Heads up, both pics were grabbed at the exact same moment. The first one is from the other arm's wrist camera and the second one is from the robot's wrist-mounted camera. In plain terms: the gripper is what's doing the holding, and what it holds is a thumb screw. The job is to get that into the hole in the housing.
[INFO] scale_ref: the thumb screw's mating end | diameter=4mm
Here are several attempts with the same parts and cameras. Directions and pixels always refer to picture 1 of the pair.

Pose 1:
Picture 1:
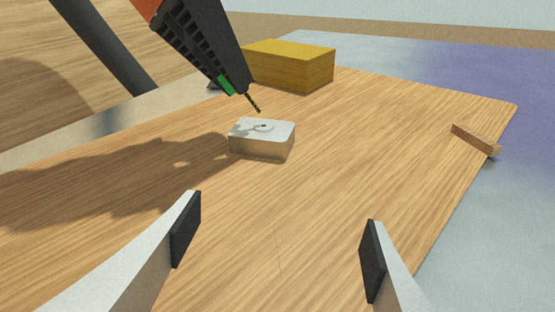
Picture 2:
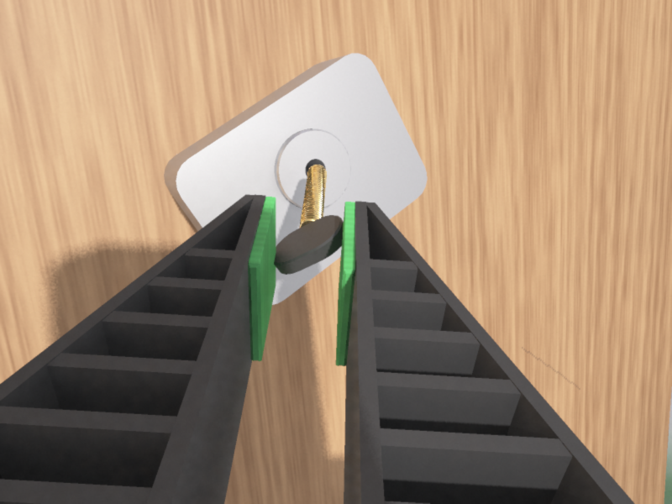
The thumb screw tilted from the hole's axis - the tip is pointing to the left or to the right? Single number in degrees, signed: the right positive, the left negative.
33
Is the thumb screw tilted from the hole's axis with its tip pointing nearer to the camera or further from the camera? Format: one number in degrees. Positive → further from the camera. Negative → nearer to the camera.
-6

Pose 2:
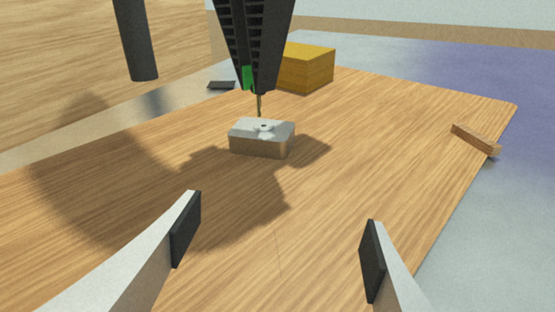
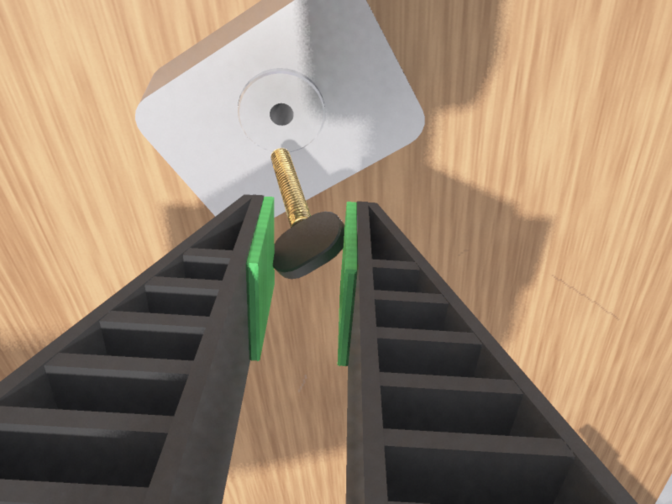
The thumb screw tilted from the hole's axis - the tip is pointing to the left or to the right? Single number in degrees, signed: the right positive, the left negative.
-2
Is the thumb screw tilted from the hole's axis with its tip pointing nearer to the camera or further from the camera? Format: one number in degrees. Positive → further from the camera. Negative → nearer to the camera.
11

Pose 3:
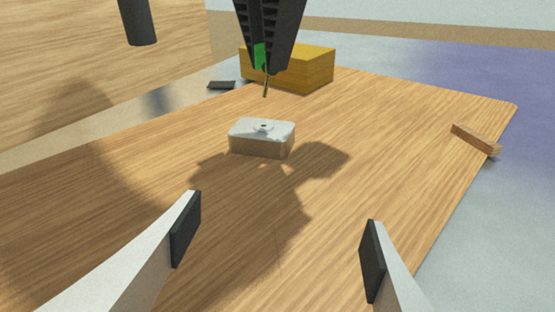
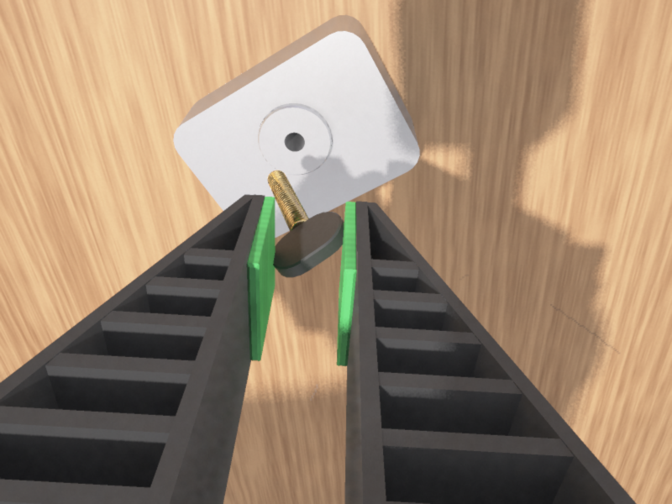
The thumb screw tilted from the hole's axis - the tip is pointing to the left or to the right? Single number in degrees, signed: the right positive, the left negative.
-13
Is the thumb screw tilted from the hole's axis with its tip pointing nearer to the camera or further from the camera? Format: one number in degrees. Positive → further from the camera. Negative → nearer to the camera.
13

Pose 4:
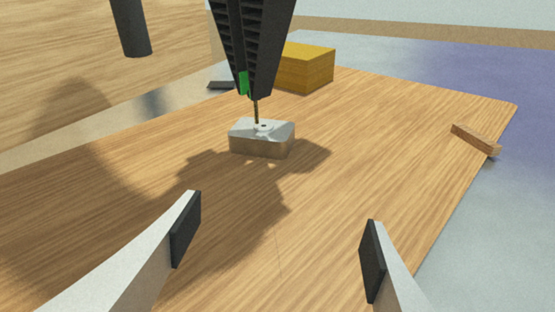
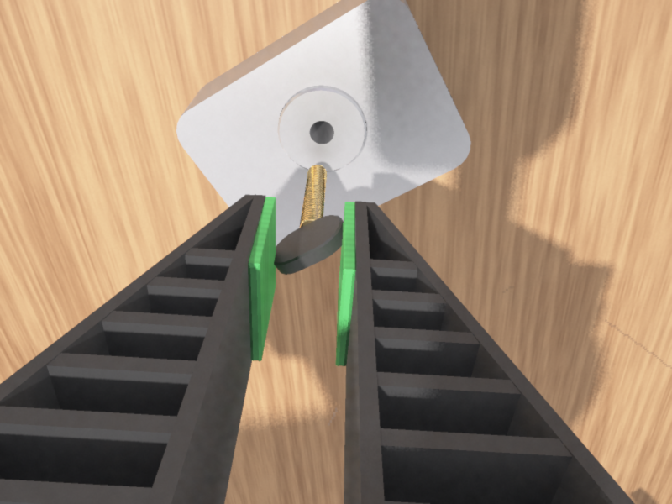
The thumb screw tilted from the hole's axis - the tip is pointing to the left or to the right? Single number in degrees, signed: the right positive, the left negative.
0
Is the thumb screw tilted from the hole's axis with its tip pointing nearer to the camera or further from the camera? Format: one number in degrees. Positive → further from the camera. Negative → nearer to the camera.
0
